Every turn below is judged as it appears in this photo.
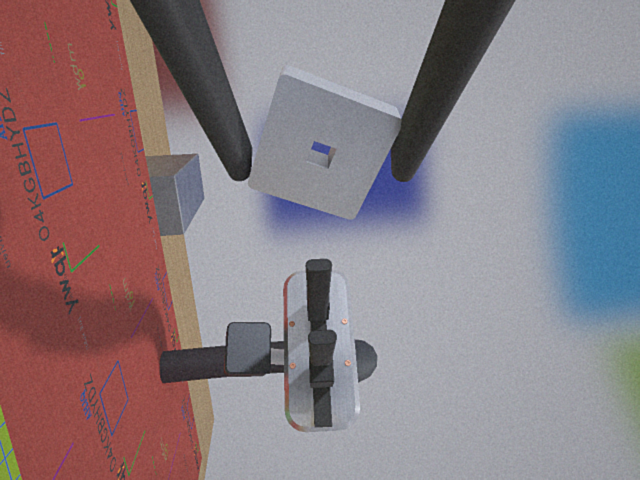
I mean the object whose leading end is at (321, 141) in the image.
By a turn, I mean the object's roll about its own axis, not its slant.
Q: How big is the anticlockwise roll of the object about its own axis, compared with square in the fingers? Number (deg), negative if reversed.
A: -20
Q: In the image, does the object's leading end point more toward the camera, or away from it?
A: away
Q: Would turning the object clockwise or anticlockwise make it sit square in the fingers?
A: anticlockwise
